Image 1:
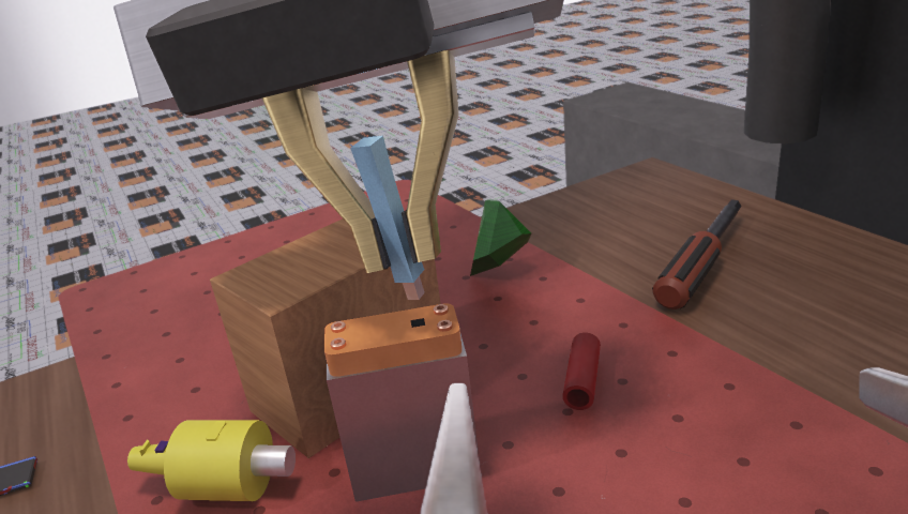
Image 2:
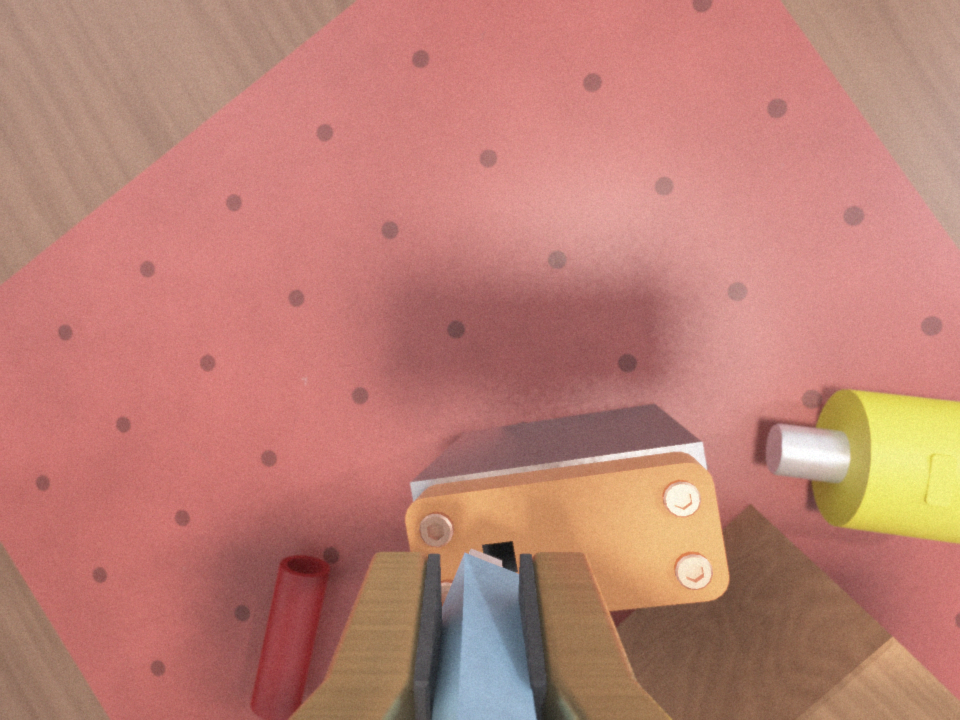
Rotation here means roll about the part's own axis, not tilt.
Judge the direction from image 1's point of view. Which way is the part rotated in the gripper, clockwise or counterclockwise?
clockwise
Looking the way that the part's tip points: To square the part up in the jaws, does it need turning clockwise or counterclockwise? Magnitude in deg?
counterclockwise, 22°
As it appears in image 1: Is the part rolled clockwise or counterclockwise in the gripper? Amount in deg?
clockwise, 22°
